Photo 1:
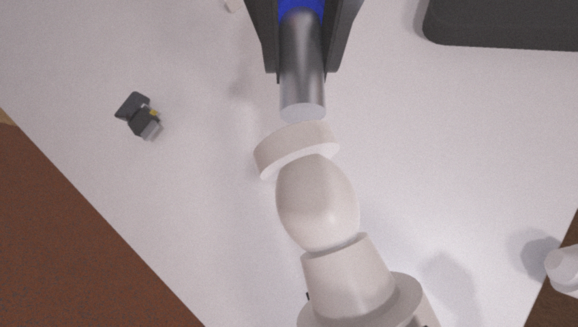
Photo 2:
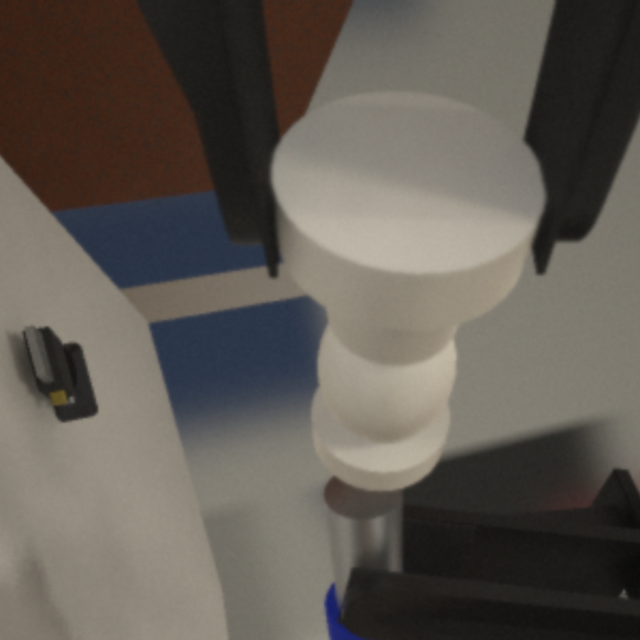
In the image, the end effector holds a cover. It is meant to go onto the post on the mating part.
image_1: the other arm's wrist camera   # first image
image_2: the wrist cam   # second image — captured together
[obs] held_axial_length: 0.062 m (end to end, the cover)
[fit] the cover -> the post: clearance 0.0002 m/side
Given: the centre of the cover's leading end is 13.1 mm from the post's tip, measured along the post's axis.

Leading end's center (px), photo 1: (292, 143)
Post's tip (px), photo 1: (302, 114)
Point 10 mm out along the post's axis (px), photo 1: (303, 138)
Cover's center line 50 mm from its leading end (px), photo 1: (351, 291)
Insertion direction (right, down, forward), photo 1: [-0.02, -0.98, 0.20]
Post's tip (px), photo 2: (362, 491)
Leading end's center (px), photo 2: (378, 433)
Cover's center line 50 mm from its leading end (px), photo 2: (401, 247)
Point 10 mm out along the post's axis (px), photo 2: (360, 458)
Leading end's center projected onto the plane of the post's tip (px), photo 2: (379, 477)
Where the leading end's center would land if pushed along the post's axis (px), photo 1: (291, 110)

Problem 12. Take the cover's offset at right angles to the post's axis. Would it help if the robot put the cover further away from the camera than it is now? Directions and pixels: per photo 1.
Yes

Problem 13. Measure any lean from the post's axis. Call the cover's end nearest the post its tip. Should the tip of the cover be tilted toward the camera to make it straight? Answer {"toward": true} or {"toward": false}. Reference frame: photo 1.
{"toward": true}

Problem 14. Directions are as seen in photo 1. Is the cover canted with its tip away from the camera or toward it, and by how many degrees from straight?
Tip away from the camera, 4°

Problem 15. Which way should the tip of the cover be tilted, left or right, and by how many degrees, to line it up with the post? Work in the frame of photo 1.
Right, 19 degrees
